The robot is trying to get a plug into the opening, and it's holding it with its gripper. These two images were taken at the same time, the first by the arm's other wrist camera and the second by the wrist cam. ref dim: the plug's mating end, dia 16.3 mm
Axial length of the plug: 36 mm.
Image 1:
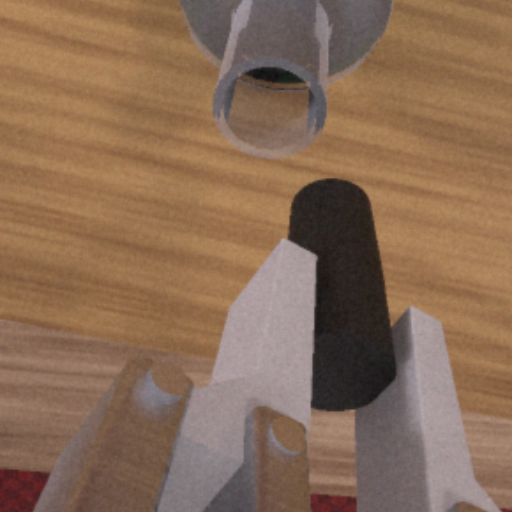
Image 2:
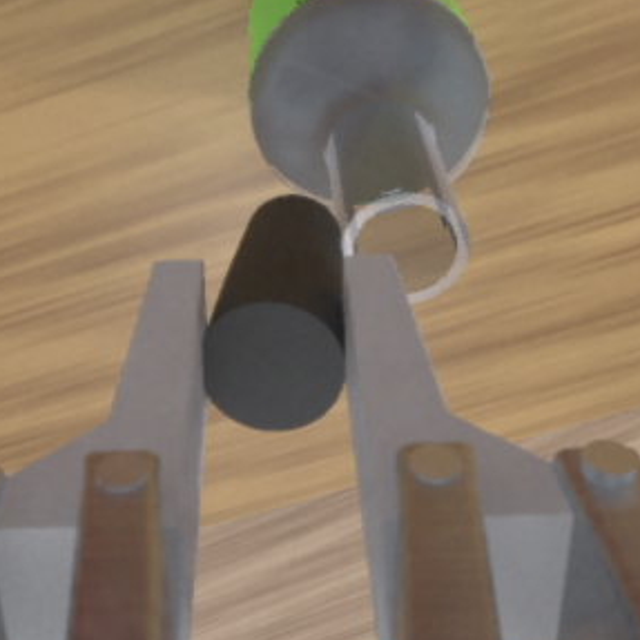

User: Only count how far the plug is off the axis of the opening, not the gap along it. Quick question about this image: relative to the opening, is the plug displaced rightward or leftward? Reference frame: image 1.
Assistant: It's displaced rightward.

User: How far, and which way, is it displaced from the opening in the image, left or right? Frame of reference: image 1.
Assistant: 12.1 mm right

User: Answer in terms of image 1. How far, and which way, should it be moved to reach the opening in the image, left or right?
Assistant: 12.1 mm left

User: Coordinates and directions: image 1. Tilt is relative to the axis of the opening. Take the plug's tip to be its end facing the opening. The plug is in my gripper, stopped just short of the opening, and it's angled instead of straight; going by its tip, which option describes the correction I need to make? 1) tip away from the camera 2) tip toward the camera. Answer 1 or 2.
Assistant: 1

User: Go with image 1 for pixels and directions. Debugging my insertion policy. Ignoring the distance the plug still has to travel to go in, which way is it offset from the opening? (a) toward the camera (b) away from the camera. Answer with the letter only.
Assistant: b

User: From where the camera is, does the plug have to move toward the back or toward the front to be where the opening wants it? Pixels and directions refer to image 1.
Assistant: front

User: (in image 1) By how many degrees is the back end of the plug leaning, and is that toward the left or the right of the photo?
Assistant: 3°, toward the right.

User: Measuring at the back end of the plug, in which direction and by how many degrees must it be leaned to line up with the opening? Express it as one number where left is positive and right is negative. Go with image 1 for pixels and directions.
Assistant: +3°

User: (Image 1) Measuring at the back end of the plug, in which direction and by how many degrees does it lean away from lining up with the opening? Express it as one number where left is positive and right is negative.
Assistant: -3°
